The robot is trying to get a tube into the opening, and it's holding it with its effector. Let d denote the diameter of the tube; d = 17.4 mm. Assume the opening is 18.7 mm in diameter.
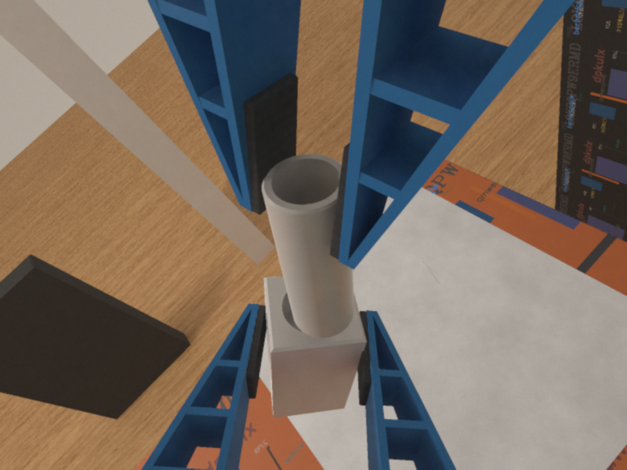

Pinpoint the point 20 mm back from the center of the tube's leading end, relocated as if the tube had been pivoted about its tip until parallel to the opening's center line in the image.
[329, 267]

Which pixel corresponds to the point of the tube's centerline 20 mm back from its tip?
[317, 267]

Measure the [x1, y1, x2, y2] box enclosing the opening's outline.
[281, 281, 341, 333]

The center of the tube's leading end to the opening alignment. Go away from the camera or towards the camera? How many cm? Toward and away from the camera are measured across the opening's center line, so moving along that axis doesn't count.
away, 0.67 cm

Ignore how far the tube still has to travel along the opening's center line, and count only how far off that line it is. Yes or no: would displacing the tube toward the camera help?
No

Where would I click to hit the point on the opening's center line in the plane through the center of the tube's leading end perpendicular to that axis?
[313, 288]

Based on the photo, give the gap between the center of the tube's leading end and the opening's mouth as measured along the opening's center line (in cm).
0.98 cm

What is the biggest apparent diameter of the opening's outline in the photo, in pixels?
60 px

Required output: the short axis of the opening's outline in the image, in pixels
51 px

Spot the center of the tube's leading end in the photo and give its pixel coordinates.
[323, 309]

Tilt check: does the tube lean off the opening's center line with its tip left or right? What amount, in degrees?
right, 8.4°

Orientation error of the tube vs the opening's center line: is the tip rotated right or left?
right

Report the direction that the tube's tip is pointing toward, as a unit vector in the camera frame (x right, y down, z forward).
[0.10, 0.66, 0.75]

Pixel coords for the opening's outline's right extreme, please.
[341, 310]

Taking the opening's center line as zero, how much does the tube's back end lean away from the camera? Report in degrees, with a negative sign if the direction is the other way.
-1.5

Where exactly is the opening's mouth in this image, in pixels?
[311, 306]

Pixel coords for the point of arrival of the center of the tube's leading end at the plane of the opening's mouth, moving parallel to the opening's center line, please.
[320, 326]

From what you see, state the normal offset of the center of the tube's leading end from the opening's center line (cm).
0.76 cm
